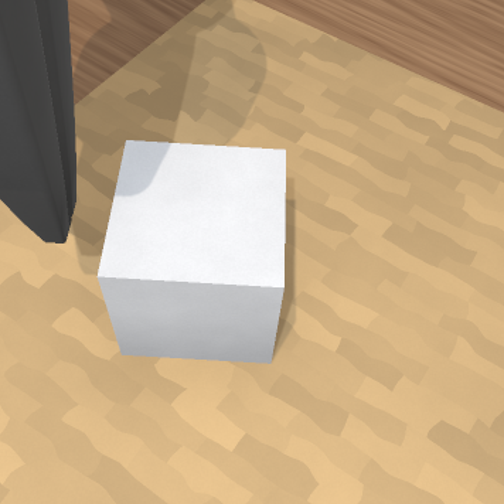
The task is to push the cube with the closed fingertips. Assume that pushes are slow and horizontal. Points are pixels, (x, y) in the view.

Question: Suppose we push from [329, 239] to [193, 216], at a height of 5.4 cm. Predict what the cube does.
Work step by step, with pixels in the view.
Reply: In the view, it goes mostly left.
The center of mass is at [201, 255]. Projected to the push's height, it's at [199, 218].
The push's line passes through the center of mass.
Pushing left, through the center of mass, slides it with almost no turn.
Answer: It slides along with almost no turn.
